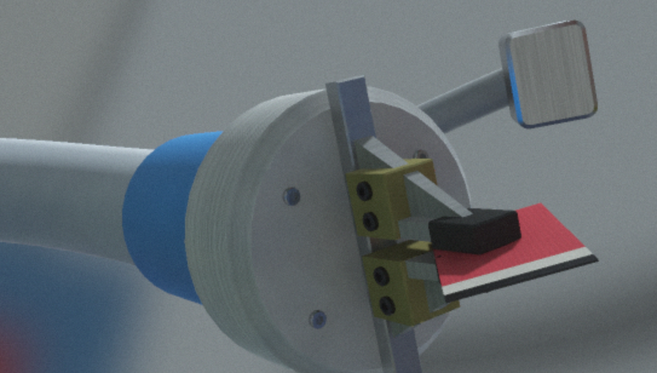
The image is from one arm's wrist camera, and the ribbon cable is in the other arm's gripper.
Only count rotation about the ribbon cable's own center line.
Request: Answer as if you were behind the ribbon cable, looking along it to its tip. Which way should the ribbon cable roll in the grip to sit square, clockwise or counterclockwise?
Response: Counterclockwise
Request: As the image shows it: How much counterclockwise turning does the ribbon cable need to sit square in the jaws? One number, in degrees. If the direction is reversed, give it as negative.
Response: -7.0
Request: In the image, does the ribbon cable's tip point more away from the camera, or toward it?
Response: Toward
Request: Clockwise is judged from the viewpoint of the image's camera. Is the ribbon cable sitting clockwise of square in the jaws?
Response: No
